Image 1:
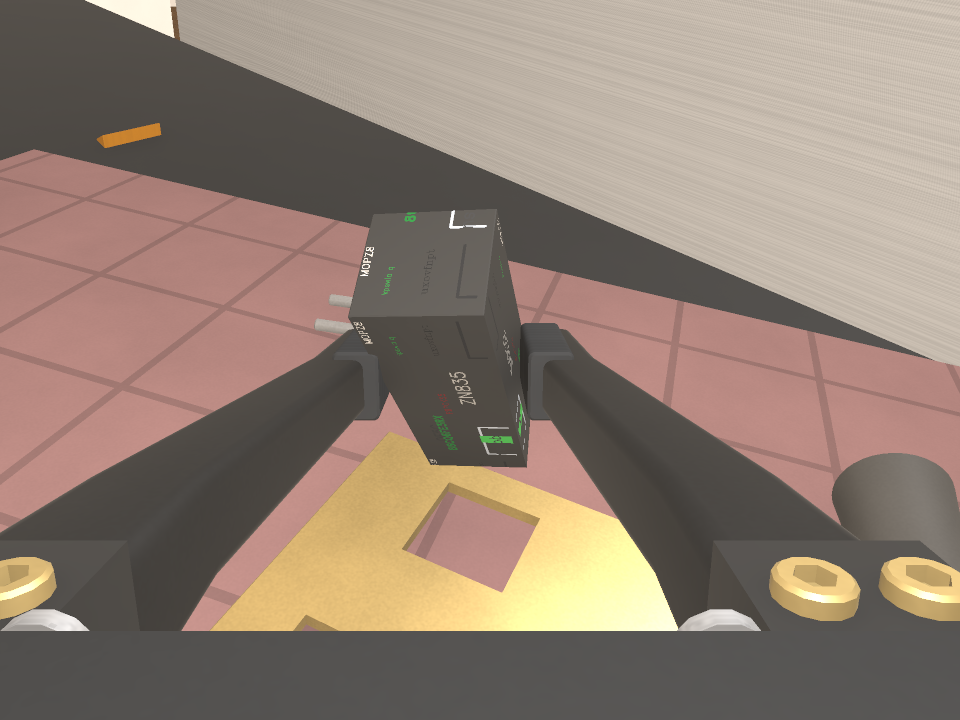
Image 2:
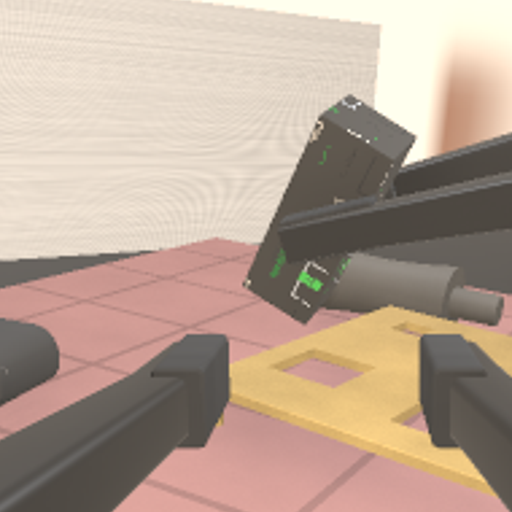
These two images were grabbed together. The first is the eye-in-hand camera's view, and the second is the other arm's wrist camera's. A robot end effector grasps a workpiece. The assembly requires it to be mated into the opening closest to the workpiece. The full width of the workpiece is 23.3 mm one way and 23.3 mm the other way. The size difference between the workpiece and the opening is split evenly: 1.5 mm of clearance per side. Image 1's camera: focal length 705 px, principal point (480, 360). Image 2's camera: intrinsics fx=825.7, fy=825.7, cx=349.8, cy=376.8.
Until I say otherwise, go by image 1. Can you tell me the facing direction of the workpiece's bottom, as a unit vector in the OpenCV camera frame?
[0.17, 0.53, 0.83]
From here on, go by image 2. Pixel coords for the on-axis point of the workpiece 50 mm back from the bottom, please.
(352, 161)
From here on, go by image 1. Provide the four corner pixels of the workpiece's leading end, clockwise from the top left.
(443, 381), (533, 382), (526, 468), (430, 465)
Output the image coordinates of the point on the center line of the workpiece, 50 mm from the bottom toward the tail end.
(439, 301)
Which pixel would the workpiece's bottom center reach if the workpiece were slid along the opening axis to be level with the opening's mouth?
(472, 494)
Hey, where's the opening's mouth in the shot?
(473, 533)
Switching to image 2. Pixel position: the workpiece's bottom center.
(287, 290)
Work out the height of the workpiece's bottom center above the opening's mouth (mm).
24.7 mm
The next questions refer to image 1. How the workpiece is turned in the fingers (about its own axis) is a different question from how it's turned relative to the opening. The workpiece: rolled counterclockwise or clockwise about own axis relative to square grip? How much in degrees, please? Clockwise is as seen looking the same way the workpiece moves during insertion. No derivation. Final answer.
clockwise, 6 degrees
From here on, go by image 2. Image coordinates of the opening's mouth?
(323, 367)
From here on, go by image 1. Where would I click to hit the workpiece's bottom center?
(483, 422)
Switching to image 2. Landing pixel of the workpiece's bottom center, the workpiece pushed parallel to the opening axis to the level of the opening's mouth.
(283, 362)
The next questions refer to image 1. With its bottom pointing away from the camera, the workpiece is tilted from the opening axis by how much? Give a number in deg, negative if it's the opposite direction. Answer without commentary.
26
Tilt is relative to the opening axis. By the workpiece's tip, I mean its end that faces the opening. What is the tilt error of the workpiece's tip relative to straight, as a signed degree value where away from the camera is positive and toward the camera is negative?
+26°
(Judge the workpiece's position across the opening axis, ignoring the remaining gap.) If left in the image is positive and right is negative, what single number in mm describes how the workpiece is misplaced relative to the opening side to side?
+1.7 mm
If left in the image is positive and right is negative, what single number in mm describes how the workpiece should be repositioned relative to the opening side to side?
-1.7 mm
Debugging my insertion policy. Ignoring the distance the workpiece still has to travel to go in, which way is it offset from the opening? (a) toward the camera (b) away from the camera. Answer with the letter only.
b
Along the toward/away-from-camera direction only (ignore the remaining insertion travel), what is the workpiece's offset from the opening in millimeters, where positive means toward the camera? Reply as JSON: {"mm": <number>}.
{"mm": -13.2}
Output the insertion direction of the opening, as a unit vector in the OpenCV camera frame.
[-0.11, 0.82, 0.56]
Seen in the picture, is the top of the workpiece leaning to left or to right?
left
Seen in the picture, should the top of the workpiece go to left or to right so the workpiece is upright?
right
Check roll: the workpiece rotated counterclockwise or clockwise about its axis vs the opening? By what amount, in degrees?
counterclockwise, 17 degrees
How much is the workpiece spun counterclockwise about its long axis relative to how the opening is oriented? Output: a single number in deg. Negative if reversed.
17
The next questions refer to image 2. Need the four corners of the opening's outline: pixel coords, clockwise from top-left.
(267, 366), (313, 348), (377, 367), (333, 388)
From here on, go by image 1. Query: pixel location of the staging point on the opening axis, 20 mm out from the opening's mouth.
(482, 474)
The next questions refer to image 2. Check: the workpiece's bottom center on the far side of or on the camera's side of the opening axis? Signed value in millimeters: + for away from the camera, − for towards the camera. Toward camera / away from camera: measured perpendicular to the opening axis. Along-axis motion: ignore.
2.3
